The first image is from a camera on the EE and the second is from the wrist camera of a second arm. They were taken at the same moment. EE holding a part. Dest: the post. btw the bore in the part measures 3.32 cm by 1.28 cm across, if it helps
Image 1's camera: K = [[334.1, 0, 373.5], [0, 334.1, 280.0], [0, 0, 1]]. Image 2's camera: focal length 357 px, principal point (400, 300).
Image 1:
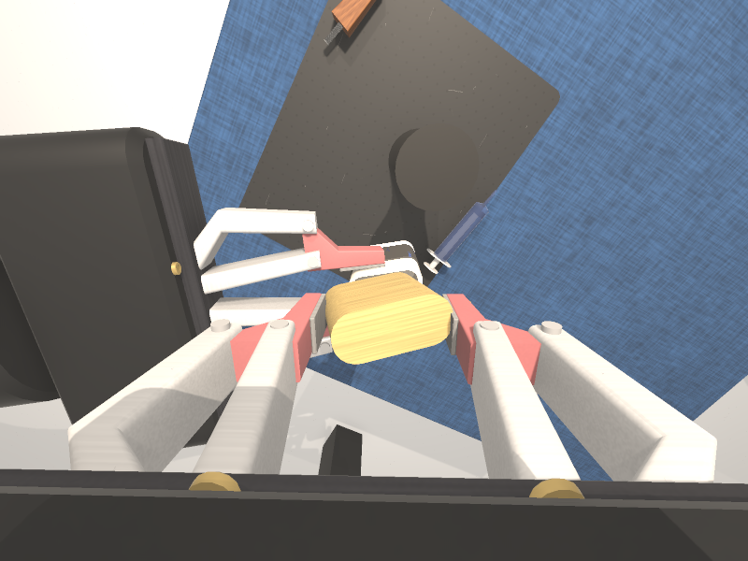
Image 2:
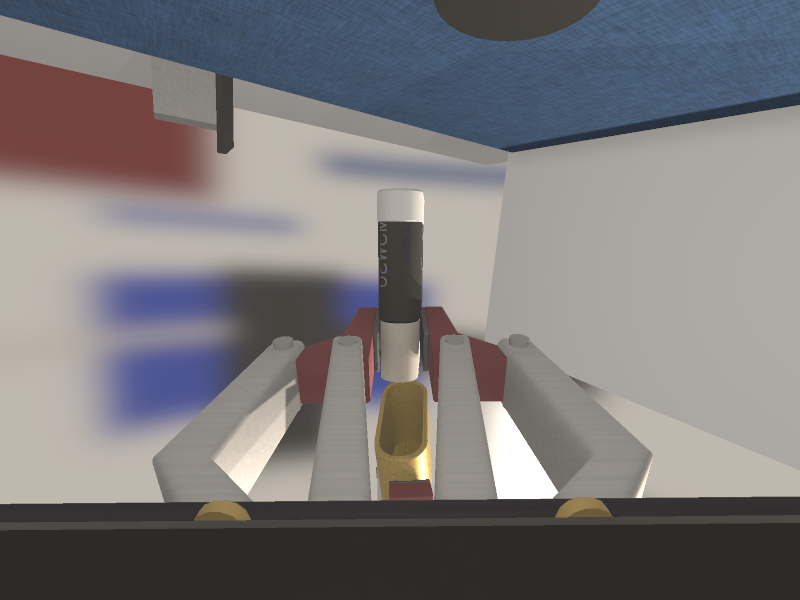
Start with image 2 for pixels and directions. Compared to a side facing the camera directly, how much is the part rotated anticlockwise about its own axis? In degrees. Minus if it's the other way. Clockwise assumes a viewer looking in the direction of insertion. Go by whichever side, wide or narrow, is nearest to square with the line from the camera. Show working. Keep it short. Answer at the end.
Across its leading end, its midline runs from (378, 414) to (427, 413)
Square to the camera, that would run from (378, 416) to (427, 411)
So it's rolled about 7° anticlockwise
Answer: 7
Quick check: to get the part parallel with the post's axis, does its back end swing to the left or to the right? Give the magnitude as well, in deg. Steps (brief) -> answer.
Leading end at (402, 414)
20 mm back along its center line: (407, 459)
If it were straight, that would be at (402, 470)
The difference has a component of 4.6 px to the right
At about 2.96 px/mm, that's 4.6 / 2.96 = 1.6 mm
Its back end leans asin(1.6 / 20) = 5° that way, so its leading end points to the left
Answer: 5° left
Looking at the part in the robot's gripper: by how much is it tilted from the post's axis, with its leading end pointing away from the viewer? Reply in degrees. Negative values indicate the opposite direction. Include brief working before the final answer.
Leading end at (402, 414)
20 mm back along its center line: (407, 459)
If it were straight, that would be at (402, 470)
The difference has a component of 9.1 px away from the viewer
At about 1.86 px/mm, that's 9.1 / 1.86 = 4.9 mm
Its back end leans asin(4.9 / 20) = 14° that way, so its leading end points toward the viewer
Answer: -14
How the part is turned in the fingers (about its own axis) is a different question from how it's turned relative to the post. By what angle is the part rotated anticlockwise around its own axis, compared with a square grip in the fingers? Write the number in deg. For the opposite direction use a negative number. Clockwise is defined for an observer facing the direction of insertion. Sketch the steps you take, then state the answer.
Across its leading end, its midline runs from (378, 414) to (427, 413)
Square in the fingers, that would run from (378, 417) to (427, 411)
So it's rolled about 9° anticlockwise
Answer: 9
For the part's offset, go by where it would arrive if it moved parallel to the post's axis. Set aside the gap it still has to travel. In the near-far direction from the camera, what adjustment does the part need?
Move it farther from the camera.
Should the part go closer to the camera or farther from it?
Farther
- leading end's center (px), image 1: (370, 298)
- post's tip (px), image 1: (385, 284)
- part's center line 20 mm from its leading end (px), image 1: (383, 314)
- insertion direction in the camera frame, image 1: [0.03, -0.32, 0.95]
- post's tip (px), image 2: (402, 363)
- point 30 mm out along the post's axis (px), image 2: (401, 446)
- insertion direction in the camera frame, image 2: [0.00, -0.98, -0.18]
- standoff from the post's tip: 15.2 mm
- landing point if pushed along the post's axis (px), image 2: (403, 369)
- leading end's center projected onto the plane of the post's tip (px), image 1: (372, 284)
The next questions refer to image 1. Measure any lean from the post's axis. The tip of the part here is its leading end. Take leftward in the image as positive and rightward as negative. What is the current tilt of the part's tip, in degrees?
14°
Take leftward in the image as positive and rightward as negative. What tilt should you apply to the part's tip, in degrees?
-14°
